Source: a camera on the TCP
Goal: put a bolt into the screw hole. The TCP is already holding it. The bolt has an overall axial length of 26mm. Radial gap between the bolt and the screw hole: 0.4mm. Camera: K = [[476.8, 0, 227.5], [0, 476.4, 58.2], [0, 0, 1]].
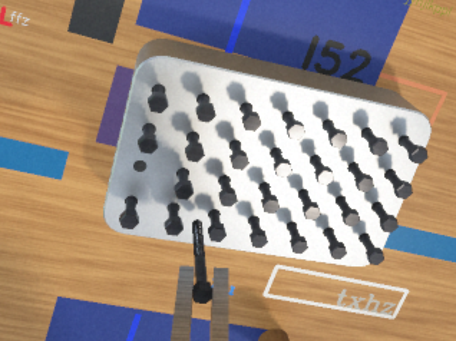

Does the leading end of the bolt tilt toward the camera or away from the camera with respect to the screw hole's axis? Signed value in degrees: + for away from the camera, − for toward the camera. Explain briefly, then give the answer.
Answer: Leading end at (197, 223)
20 mm back along its center line: (201, 276)
If it were straight, that would be at (202, 273)
The difference has a component of 2.8 px away from the camera
At about 3.27 px/mm, that's 2.8 / 3.27 = 0.9 mm
Its rear end leans asin(0.9 / 20) = 3° that way, so its leading end points toward the camera
Answer: -3
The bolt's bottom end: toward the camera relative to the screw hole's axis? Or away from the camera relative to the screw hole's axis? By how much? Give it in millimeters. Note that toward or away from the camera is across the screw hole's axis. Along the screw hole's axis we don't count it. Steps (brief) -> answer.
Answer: Leading end at (197, 223), screw hole at (140, 166)
Gap along the axis ≈ 4.5 mm
Pushed straight in, it lands at (196, 213)
Its miss has a component of 50.5 px away from the camera
Scale that way ≈ 2.99 px/mm
Offset = 50.5 / 2.99 = 16.9 mm
Answer: away, 16.9 mm
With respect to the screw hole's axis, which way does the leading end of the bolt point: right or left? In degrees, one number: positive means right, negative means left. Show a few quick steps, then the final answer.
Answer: Leading end at (197, 223)
20 mm back along its center line: (201, 276)
If it were straight, that would be at (202, 273)
The difference has a component of 1.0 px left
At about 4.02 px/mm, that's 1.0 / 4.02 = 0.2 mm
Its rear end leans asin(0.2 / 20) = 1° that way, so its leading end points right
Answer: 1
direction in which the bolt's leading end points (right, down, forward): [-0.11, -0.34, 0.93]
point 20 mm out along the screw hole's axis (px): (136, 208)
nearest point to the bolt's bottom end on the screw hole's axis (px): (139, 174)
